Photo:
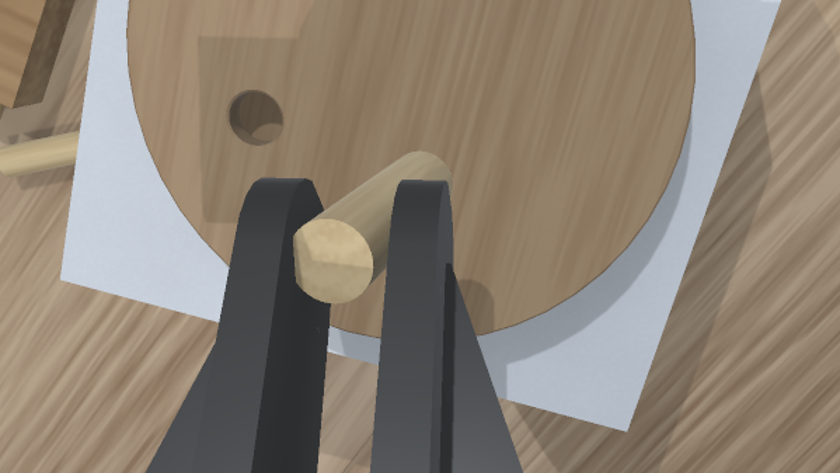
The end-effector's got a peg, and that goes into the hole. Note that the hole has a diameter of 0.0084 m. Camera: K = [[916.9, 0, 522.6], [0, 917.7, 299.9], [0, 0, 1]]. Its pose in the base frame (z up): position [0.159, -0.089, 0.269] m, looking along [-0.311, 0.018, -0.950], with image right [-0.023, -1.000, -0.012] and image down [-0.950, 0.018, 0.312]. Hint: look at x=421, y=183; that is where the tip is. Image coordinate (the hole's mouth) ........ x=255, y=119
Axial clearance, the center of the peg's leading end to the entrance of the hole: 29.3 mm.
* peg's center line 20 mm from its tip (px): x=376, y=222
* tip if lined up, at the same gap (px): x=187, y=148
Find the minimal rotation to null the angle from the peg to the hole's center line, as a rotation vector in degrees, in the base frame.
[7, 1, 0]
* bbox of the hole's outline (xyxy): [228, 92, 281, 145]
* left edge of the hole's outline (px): x=228, y=119
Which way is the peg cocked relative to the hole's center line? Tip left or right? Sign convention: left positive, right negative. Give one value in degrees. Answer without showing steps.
-7
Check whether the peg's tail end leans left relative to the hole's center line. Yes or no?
yes
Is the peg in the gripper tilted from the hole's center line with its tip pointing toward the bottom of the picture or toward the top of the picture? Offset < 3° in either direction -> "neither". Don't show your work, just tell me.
neither
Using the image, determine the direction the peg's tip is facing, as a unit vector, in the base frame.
[0.02, -0.13, -0.99]
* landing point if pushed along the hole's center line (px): x=443, y=147
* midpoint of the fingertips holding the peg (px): x=363, y=196
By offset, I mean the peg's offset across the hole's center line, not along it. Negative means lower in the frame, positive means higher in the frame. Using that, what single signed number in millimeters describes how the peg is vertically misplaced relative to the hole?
-4.4 mm
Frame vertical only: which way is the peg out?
Toward the bottom
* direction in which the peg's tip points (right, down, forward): [0.14, -0.33, 0.93]
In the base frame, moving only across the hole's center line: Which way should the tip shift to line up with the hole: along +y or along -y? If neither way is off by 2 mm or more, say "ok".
+y
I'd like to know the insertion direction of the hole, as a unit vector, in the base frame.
[0.00, 0.00, -1.00]
